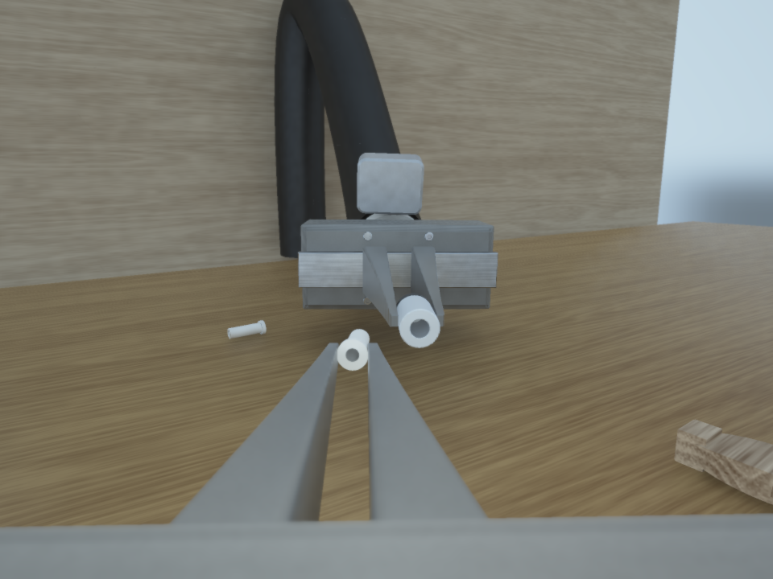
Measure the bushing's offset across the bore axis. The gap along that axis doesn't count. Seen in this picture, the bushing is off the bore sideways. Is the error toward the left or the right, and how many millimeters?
Toward the left, 20 mm
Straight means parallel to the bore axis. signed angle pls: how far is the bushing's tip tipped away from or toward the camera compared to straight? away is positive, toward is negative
+6.6°
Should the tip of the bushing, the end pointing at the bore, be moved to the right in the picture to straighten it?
No
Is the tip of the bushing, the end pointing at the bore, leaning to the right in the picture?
Yes
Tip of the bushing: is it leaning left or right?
Right.
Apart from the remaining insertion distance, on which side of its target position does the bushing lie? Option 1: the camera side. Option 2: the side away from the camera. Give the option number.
1
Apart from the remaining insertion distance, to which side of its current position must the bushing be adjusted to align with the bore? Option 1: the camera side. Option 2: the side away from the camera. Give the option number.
2
